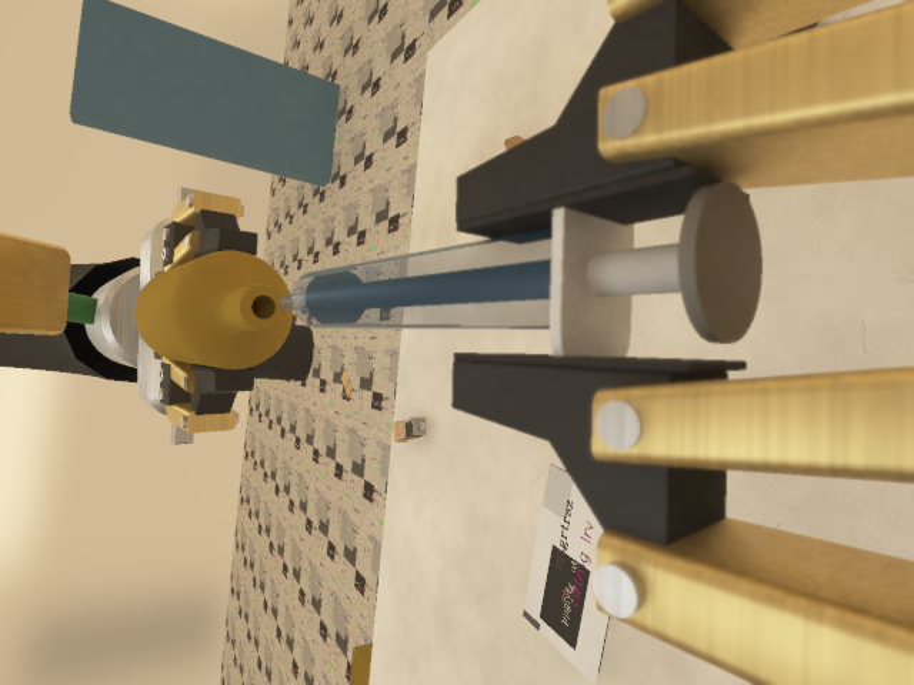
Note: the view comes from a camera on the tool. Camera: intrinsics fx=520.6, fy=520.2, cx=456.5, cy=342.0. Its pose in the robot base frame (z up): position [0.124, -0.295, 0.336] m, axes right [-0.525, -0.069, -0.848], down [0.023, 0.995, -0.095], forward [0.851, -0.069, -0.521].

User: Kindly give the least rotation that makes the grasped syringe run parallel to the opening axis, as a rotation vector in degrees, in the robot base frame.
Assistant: [0, 0, 1]
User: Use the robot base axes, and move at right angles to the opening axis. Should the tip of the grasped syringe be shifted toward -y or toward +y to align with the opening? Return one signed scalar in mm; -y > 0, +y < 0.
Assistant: 0.4
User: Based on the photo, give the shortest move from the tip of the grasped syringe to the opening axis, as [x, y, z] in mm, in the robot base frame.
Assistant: [0.6, -0.4, -3.6]
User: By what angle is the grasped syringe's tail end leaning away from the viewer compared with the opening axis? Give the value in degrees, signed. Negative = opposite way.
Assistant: 0
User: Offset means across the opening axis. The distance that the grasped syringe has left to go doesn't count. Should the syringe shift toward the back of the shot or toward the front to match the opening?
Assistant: Toward the back
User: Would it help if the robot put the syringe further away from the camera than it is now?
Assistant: Yes
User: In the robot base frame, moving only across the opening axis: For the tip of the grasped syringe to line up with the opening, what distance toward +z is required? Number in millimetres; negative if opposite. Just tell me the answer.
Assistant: -3.6
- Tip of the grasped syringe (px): [286, 302]
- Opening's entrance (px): [263, 307]
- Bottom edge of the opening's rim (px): [265, 319]
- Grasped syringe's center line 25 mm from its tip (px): [332, 298]
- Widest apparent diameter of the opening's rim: 24 px
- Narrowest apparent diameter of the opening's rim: 23 px
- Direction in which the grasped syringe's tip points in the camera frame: [-0.65, -0.02, 0.76]
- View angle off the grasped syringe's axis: 23 deg
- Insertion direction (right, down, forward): [-0.65, -0.01, 0.76]
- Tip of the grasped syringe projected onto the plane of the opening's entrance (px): [251, 306]
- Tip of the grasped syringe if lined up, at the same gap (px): [300, 303]
